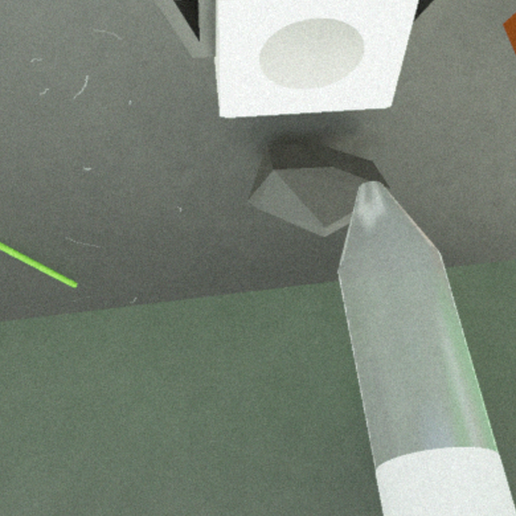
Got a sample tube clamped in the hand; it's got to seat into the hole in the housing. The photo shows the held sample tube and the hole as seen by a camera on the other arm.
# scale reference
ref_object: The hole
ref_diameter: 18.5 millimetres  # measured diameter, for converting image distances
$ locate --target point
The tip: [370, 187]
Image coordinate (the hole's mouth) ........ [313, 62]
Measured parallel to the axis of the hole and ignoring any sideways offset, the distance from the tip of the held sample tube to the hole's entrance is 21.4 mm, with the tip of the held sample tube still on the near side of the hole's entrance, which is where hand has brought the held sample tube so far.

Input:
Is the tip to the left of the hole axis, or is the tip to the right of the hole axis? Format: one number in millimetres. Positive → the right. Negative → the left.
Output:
+4.7
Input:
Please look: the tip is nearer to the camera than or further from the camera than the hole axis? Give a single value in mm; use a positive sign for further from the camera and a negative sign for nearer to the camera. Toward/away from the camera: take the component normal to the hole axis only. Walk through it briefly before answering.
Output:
Tip at [370, 187], hole at [313, 62]
Gap along the axis ≈ 21.4 mm
Pushed straight in, it lands at [346, 86]
Its miss has a component of 30.7 px further from the camera
Scale that way ≈ 3.61 px/mm
Offset = 30.7 / 3.61 = 8.5 mm
Answer: +8.5
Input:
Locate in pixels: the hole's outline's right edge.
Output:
[366, 50]
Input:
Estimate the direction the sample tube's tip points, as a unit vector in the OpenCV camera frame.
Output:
[-0.06, -0.75, 0.66]
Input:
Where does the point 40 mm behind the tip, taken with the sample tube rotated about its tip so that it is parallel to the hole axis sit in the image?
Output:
[434, 453]
